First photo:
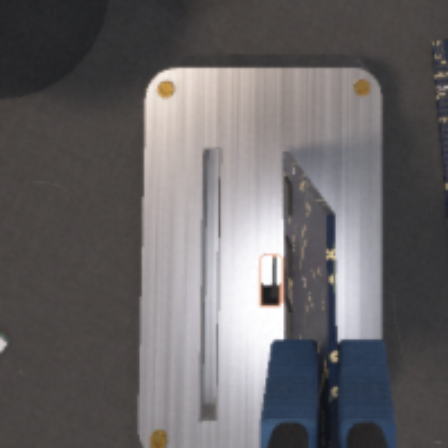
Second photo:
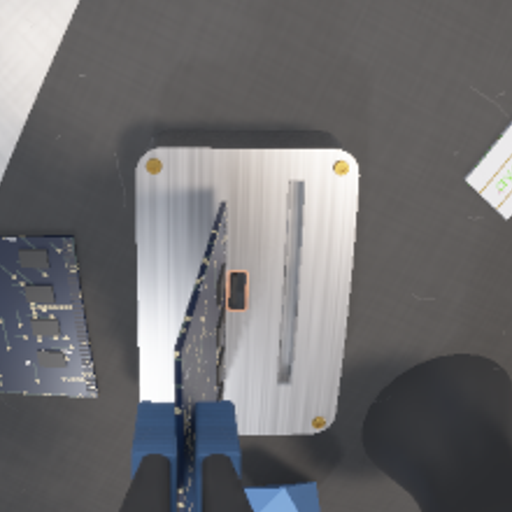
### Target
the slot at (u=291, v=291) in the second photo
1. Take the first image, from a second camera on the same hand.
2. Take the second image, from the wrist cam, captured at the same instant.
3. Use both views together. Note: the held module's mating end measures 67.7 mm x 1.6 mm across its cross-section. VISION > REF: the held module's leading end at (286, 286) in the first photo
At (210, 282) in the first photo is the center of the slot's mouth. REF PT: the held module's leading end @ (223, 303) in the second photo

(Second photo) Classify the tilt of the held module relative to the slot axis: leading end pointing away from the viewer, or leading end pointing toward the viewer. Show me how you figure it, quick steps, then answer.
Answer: Leading end at (223, 303)
50 mm back along its center line: (195, 417)
If it were straight, that would be at (220, 400)
The difference has a component of 16.7 px away from the viewer
At about 3.38 px/mm, that's 16.7 / 3.38 = 4.9 mm
Its back end leans asin(4.9 / 50) = 6° that way, so its leading end points toward the viewer
So: toward

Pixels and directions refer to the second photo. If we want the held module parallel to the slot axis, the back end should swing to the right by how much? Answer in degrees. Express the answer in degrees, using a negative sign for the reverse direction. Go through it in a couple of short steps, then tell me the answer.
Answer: Leading end at (223, 303)
50 mm back along its center line: (195, 417)
If it were straight, that would be at (220, 400)
The difference has a component of 27.1 px to the left
At about 4.42 px/mm, that's 27.1 / 4.42 = 6.1 mm
Its back end leans asin(6.1 / 50) = 7° that way, so its leading end points to the right
So: +7

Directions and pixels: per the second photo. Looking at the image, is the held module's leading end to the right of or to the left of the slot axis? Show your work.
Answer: Leading end at (223, 303), slot at (291, 291)
Gap along the axis ≈ 5.9 mm
Pushed straight in, it lands at (223, 294)
Its miss has a component of 67.7 px to the left
Scale that way ≈ 3.3 px/mm
Offset = 67.7 / 3.3 = 20.5 mm
So: left

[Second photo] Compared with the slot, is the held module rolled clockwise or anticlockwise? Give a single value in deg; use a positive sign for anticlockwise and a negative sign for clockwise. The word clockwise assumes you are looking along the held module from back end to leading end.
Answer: 0
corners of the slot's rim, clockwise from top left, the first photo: (205, 150), (219, 150), (215, 418), (200, 419)
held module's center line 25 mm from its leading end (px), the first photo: (299, 325)
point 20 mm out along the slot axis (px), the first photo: (201, 322)
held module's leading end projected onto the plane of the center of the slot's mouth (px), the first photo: (286, 275)

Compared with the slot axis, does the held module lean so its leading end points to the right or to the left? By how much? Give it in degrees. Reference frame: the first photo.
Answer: 6° left
